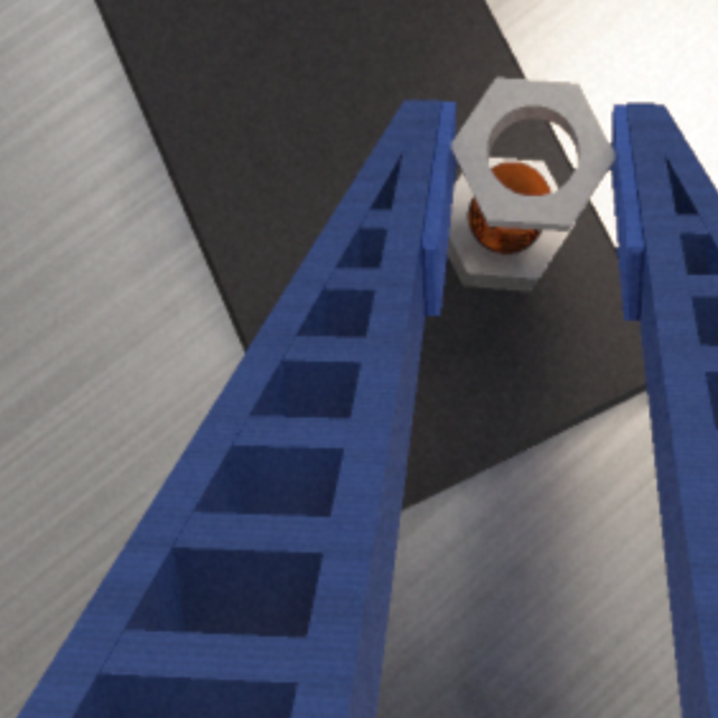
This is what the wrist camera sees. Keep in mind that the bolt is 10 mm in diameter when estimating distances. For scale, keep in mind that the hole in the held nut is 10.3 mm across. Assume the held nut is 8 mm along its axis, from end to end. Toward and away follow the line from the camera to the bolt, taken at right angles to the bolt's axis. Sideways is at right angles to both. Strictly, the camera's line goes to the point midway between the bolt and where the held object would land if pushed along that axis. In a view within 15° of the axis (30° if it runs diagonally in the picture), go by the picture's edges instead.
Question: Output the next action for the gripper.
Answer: Swing the held nut's tail end 3° to the right and 11° away from the viewer, pivoting on its leading end. Move the held nut 0.5 mm to the left and 1.6 mm toward the viewer. Then push it straight on.

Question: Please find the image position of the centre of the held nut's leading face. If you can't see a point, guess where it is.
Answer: (532, 161)

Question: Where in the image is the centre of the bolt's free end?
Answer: (513, 197)

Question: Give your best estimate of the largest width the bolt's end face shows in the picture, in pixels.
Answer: 77 px

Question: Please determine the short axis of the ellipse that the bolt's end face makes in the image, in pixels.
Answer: 73 px

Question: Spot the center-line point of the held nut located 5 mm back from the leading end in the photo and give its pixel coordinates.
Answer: (532, 155)

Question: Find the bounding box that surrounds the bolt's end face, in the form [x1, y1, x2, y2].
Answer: [475, 160, 551, 234]

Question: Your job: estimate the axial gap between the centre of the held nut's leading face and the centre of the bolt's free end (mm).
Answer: 11.1 mm

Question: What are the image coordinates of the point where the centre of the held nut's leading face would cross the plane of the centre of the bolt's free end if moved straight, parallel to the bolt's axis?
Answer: (522, 187)

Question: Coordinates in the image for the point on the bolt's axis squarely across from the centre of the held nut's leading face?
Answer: (524, 171)

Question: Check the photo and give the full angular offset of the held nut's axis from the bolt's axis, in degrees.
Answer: 12°
